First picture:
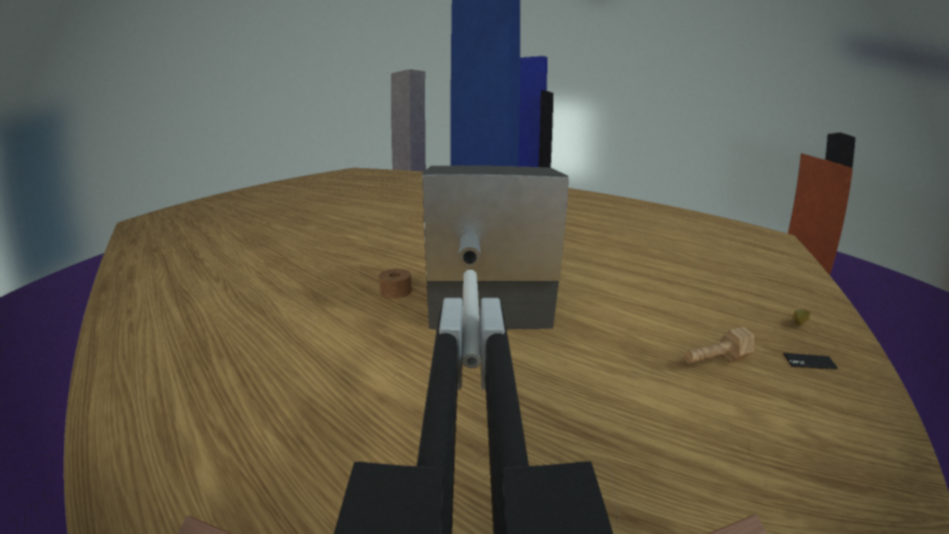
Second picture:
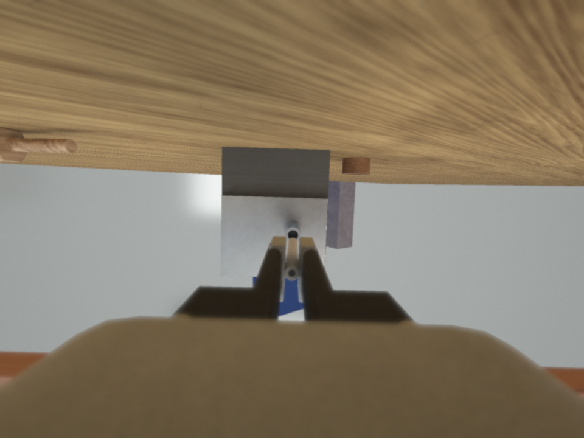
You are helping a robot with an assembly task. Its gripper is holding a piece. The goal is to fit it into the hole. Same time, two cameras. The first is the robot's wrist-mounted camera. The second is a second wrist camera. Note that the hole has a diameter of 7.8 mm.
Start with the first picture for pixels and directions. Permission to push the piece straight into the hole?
Yes. It's lined up and straight, so push it straight in.
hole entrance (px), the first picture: (469, 257)
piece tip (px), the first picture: (470, 275)
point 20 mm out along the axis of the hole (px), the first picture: (469, 271)
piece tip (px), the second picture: (292, 242)
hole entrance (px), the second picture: (292, 235)
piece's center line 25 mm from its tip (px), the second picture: (292, 251)
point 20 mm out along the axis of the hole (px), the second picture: (292, 240)
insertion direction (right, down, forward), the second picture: [0.00, -0.11, 0.99]
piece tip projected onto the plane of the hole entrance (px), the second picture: (292, 235)
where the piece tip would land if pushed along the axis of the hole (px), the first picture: (469, 257)
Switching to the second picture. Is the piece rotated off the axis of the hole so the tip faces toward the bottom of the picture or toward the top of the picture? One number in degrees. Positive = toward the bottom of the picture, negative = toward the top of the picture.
0
